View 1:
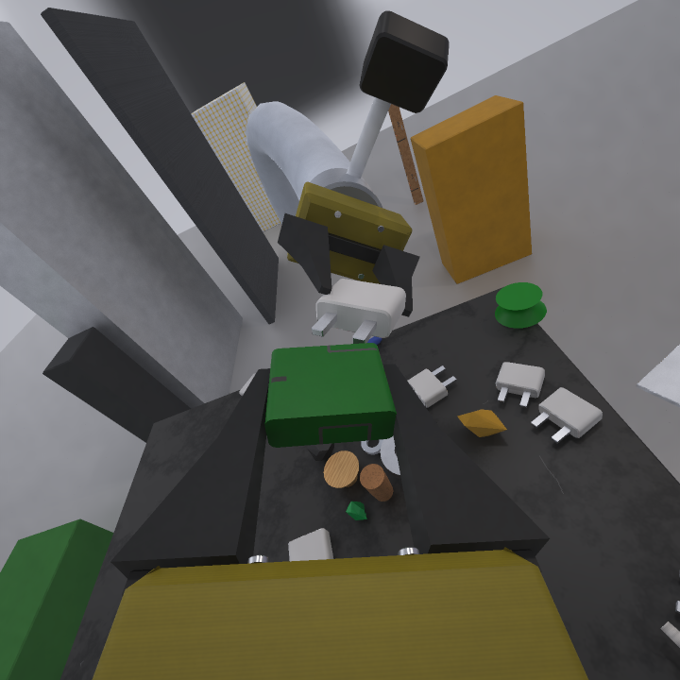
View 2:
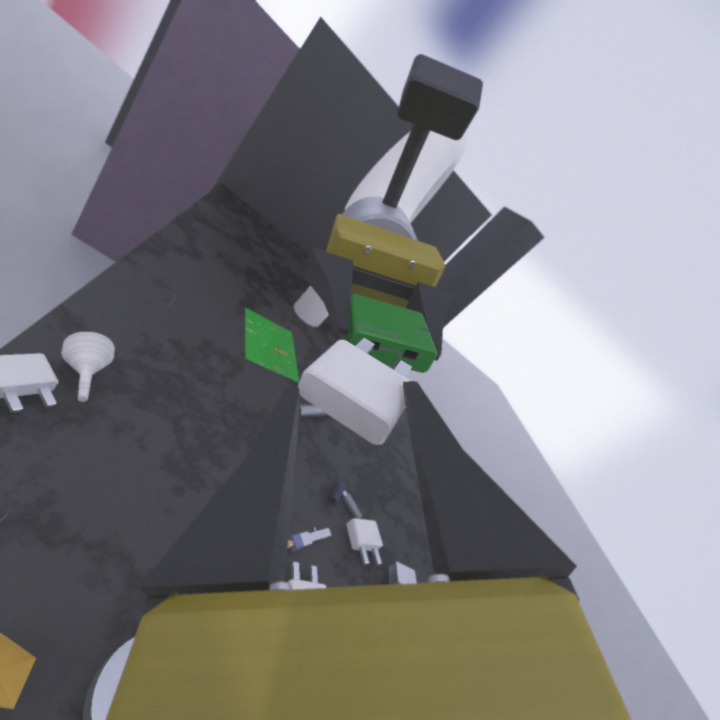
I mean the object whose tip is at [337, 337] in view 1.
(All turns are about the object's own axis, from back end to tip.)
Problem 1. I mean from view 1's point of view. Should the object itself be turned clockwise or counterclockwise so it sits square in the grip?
Clockwise
